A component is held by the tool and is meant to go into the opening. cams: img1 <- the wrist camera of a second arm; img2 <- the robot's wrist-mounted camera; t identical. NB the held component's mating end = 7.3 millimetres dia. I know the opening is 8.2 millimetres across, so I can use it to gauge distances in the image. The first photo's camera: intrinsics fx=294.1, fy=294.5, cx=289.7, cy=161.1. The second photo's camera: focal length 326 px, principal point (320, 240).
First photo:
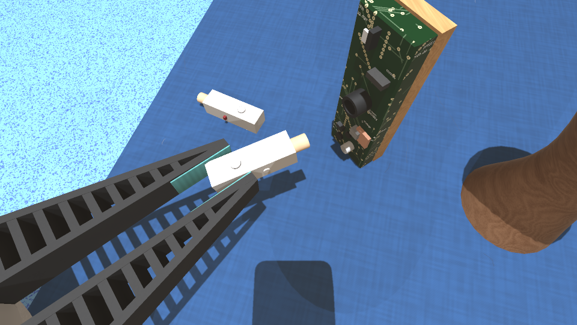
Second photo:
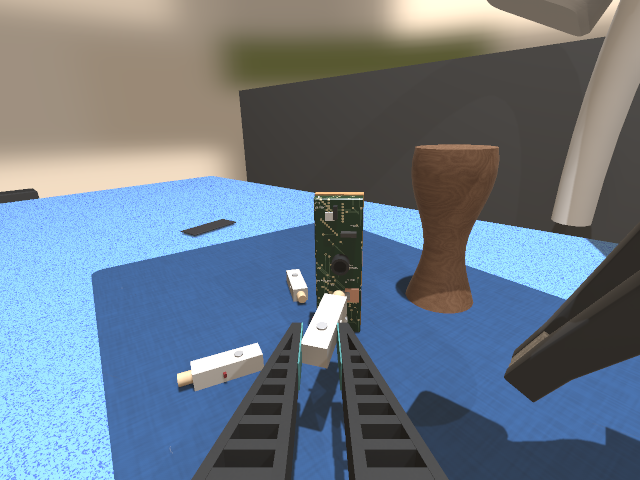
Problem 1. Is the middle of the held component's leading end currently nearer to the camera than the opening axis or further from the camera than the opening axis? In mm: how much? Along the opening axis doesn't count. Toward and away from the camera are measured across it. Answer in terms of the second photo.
Further, 6.4 mm
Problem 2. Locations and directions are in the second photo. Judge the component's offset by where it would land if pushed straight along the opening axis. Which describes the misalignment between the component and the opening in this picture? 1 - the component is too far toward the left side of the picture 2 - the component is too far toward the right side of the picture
2
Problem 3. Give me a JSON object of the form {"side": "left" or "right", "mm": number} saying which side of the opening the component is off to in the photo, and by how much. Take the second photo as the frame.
{"side": "right", "mm": 1.3}
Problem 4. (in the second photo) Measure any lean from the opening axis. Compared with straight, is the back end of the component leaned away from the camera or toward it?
Away from the camera
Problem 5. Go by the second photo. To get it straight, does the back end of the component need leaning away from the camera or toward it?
Toward the camera
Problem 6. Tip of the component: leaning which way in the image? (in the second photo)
Right
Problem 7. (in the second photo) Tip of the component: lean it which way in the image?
Left
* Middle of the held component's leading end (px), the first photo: (307, 140)
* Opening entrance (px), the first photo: (349, 107)
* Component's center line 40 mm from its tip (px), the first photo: (228, 172)
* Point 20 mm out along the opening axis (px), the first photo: (315, 127)
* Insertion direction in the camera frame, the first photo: [0.84, -0.49, 0.24]
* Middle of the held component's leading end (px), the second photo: (339, 295)
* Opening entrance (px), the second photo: (340, 267)
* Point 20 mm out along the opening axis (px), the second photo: (338, 281)
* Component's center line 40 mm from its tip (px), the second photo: (318, 343)
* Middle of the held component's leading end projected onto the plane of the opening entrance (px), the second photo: (341, 276)
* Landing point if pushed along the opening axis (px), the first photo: (347, 116)
